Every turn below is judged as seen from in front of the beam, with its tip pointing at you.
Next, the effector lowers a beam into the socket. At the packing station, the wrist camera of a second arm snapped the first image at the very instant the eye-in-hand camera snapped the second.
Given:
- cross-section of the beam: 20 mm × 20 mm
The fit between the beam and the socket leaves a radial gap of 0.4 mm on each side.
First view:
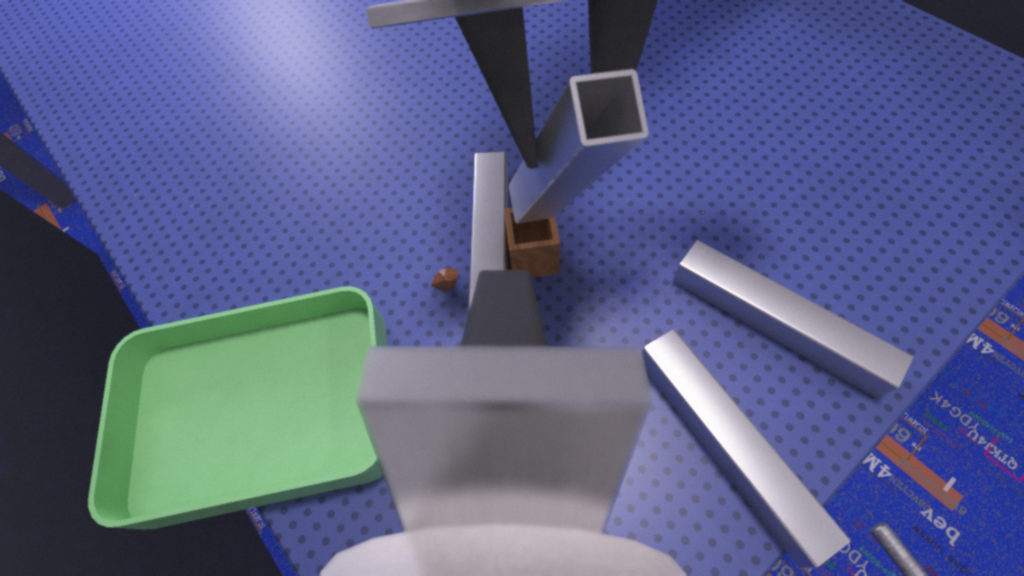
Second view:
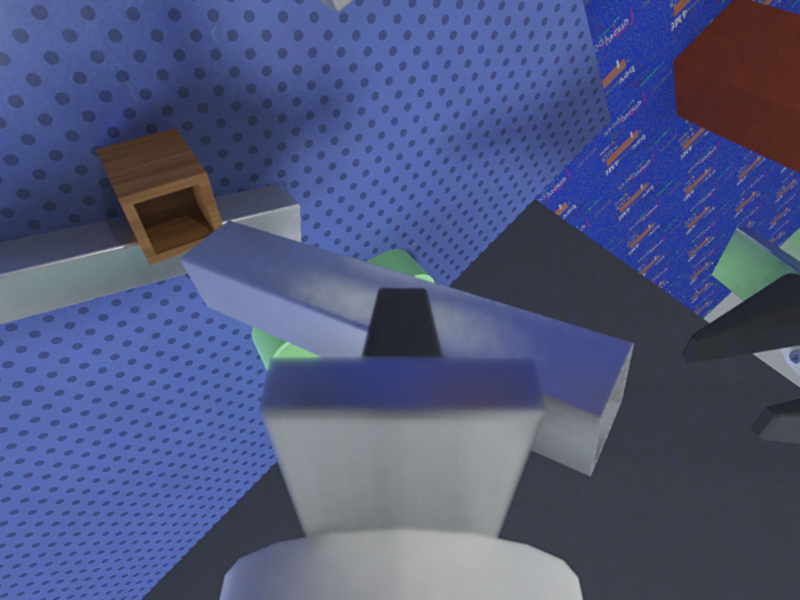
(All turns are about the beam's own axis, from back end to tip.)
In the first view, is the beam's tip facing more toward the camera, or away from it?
Away

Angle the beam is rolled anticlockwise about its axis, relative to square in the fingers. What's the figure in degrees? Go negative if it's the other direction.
-3
